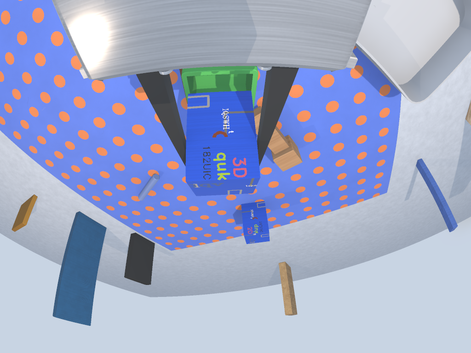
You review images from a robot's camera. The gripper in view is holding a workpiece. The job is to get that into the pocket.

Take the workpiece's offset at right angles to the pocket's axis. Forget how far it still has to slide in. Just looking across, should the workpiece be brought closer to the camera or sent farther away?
closer

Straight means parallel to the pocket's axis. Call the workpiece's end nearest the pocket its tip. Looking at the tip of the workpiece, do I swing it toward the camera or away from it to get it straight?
Away

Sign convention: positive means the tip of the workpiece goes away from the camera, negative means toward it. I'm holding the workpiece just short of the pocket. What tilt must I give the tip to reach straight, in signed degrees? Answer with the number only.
6
